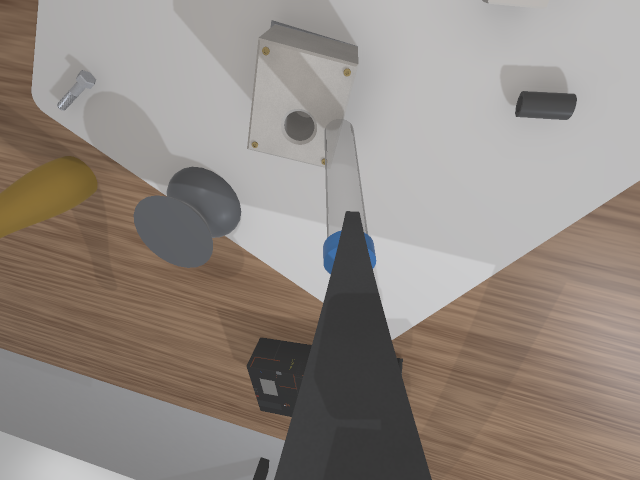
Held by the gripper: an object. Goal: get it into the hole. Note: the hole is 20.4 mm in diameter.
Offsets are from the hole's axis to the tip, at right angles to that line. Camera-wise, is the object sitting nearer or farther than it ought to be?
nearer

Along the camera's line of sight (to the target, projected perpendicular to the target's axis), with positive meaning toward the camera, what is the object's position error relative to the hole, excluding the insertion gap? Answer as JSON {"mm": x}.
{"mm": 6.2}

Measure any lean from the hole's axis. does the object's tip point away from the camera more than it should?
no

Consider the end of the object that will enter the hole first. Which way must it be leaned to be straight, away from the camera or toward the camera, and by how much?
Away from the camera, 7°

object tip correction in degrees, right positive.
6

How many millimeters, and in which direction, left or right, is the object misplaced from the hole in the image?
26.2 mm, right

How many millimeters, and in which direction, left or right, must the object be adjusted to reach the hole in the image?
26.2 mm, left

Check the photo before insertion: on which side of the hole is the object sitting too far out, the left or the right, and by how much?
The right, 26.2 mm
